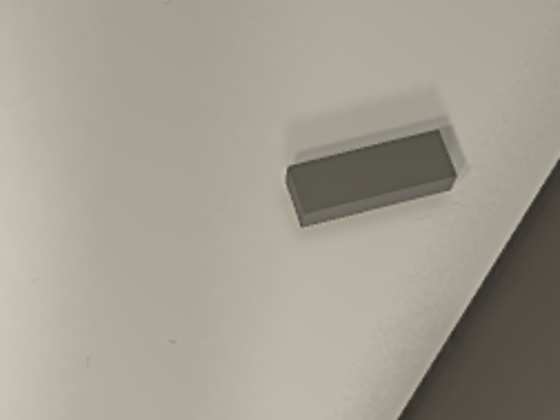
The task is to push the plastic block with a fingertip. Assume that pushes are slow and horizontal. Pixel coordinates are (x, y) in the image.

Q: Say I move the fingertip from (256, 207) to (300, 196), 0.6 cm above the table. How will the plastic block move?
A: It slides along with almost no turn.

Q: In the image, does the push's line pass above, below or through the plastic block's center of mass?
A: Through it
